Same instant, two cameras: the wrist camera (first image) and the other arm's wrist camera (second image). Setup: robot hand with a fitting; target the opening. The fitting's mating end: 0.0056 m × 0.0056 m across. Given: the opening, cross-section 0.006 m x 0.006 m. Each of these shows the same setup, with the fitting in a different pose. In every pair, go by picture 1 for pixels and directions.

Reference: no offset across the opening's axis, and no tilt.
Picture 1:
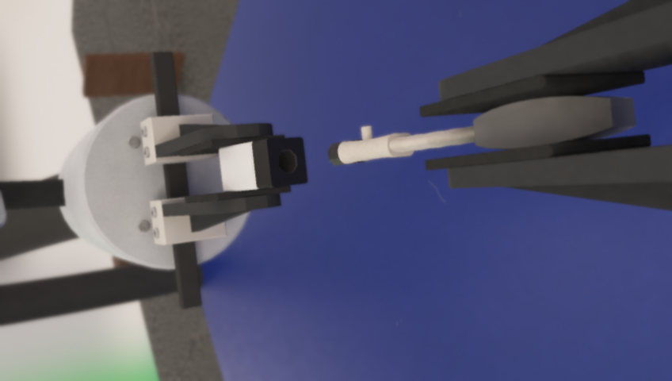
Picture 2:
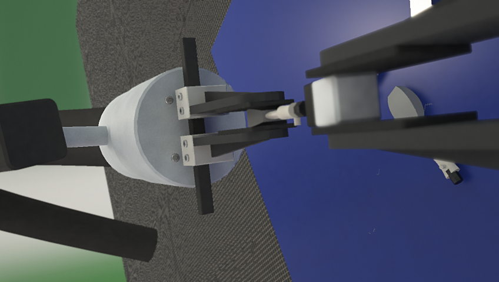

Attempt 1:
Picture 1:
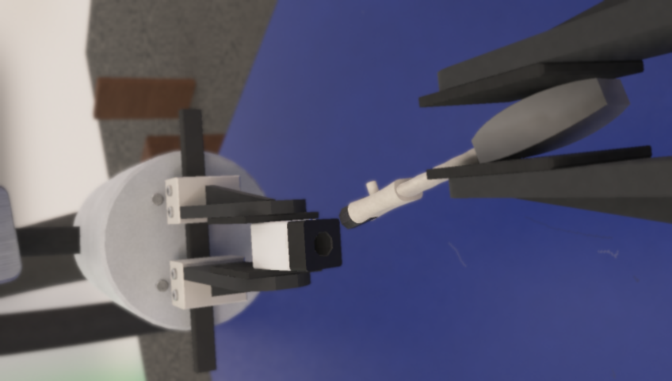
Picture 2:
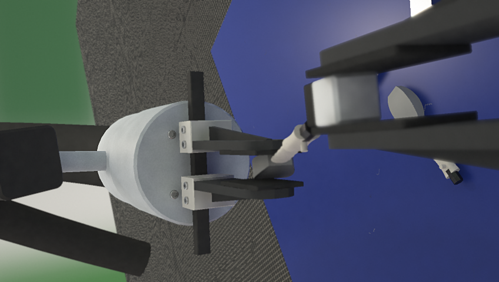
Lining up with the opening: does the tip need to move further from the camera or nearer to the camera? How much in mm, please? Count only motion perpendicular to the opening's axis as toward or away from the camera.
2 mm further
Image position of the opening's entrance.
(323, 244)

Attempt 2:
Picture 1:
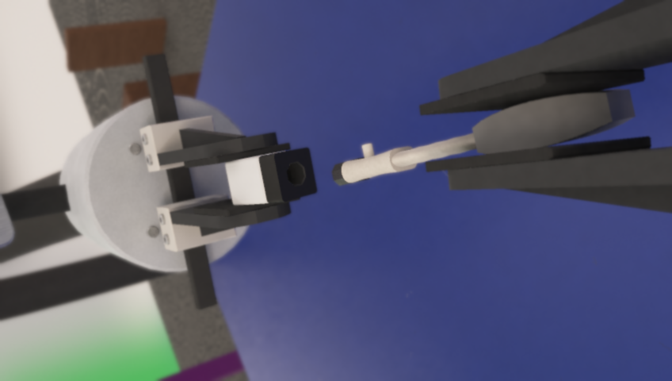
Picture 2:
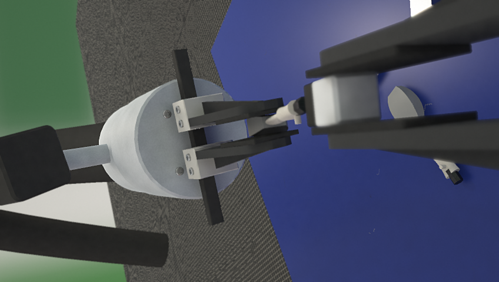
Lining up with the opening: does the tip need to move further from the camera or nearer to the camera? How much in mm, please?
0 mm
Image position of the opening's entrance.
(296, 174)
